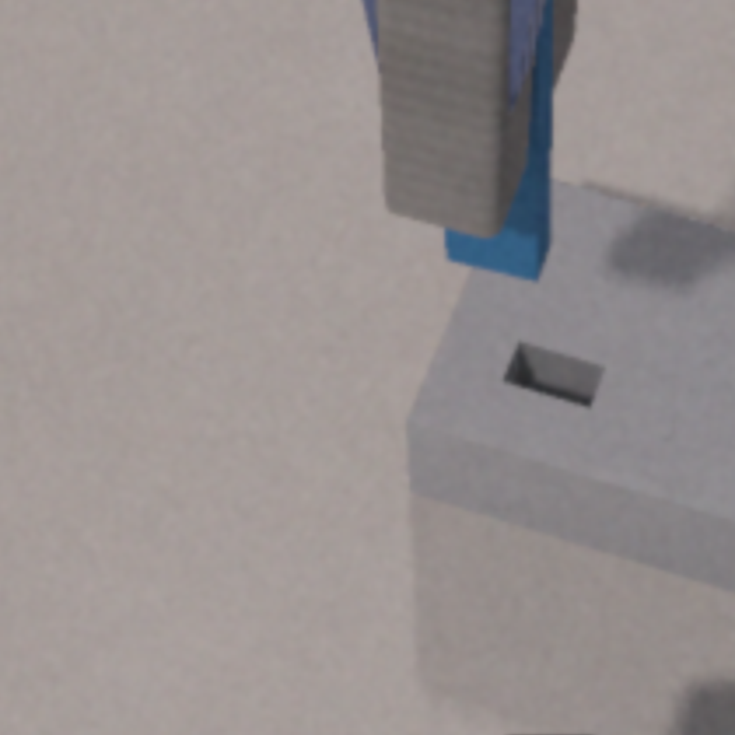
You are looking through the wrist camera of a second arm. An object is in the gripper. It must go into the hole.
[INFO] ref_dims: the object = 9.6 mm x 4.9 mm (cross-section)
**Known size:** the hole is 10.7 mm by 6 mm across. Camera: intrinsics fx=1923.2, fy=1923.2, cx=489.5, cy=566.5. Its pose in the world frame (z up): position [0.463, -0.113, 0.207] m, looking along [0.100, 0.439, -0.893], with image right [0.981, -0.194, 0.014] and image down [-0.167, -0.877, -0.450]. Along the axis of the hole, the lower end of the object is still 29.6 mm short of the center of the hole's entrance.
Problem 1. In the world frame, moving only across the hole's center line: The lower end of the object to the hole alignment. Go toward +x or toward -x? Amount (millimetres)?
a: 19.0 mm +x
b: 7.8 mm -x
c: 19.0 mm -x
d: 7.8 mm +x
d
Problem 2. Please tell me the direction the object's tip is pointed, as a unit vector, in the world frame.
[0.04, 0.00, -1.00]
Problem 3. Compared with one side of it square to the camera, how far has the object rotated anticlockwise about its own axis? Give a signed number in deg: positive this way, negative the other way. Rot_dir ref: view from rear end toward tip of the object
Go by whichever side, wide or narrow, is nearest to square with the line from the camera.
-19
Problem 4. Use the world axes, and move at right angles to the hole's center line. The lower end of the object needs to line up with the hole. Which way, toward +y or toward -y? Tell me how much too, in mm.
3.3 mm +y
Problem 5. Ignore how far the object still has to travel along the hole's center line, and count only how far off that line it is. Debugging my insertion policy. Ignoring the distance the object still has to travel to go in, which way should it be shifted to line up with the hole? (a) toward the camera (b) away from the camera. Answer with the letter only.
b
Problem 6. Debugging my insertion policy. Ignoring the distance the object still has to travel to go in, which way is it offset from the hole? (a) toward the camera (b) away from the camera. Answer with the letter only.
a
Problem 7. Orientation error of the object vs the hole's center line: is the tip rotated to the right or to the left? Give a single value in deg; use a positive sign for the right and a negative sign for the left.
2
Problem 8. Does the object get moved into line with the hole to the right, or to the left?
right
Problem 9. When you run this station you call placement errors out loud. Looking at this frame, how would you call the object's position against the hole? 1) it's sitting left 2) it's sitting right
1
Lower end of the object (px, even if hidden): (499, 256)
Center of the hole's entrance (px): (554, 374)
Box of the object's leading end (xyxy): [454, 232, 543, 279]
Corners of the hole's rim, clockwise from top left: (518, 341), (605, 366), (590, 408), (502, 381)
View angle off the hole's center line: 33°
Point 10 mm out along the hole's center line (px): (558, 325)
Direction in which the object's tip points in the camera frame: [0.02, 0.45, 0.89]
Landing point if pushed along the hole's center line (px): (494, 409)
